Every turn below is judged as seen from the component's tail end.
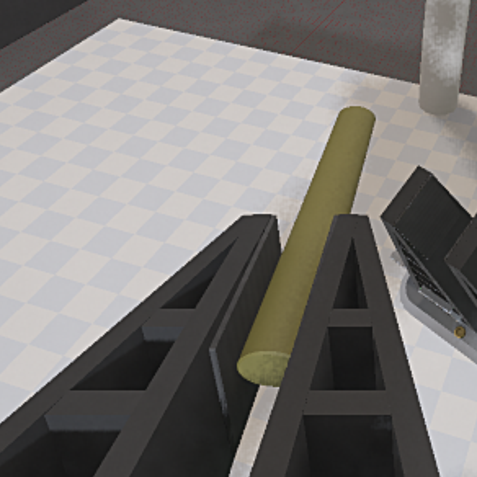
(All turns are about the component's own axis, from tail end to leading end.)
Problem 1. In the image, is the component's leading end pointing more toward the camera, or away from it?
Away

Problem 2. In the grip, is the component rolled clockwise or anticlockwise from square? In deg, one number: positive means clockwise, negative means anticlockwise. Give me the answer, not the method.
5
